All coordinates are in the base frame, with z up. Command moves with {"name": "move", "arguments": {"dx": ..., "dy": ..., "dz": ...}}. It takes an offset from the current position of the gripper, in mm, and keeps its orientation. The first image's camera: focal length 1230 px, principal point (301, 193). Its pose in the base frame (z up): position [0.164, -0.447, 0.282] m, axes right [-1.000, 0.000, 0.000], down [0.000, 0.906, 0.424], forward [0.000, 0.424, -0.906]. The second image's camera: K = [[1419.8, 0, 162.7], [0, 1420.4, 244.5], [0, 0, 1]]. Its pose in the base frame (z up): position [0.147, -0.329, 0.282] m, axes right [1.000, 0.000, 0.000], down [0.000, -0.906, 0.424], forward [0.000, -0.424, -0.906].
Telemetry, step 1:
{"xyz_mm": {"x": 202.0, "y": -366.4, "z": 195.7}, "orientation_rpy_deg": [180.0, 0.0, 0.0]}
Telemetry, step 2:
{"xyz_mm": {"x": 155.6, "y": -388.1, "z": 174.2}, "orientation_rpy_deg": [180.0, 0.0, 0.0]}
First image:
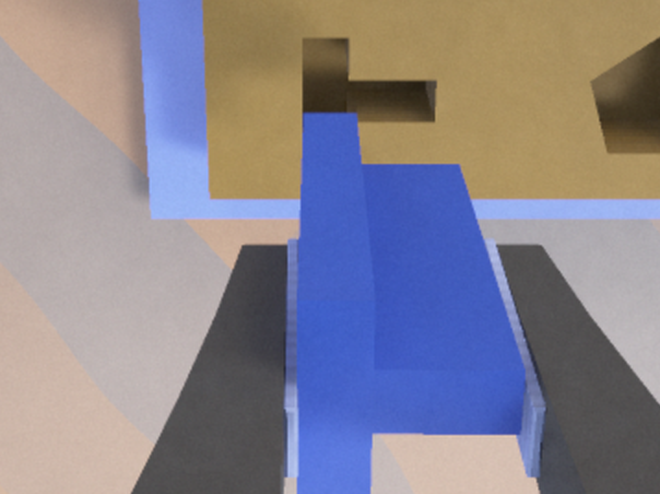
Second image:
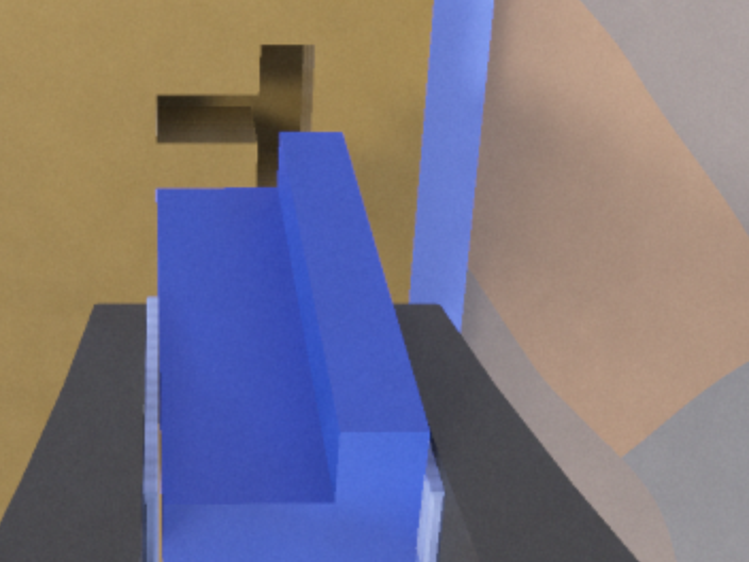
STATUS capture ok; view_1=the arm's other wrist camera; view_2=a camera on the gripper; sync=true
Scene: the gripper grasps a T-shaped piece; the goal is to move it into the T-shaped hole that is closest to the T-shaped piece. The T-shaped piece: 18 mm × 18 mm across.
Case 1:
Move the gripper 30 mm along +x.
{"name": "move", "arguments": {"dx": 30.0, "dy": 0.0, "dz": 0.0}}
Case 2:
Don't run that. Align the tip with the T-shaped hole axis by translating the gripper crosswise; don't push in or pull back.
{"name": "move", "arguments": {"dx": 0.0, "dy": -0.1, "dz": 0.0}}
